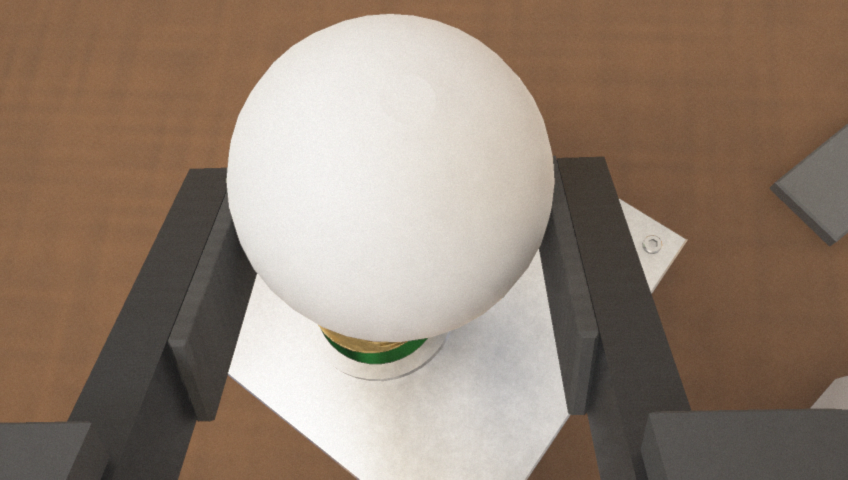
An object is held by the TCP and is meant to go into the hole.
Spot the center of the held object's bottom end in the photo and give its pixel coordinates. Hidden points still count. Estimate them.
(370,291)
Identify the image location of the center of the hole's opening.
(377,300)
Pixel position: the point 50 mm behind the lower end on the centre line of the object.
(390,191)
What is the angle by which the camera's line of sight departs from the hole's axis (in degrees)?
16°
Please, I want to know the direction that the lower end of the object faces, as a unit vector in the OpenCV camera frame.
[-0.12, 0.34, 0.93]
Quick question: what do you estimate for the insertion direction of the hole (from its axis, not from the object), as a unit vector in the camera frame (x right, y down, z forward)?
[0.10, 0.30, 0.95]
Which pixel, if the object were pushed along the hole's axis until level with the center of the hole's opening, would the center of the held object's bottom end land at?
(377,301)
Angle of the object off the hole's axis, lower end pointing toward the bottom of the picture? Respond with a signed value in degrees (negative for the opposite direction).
3
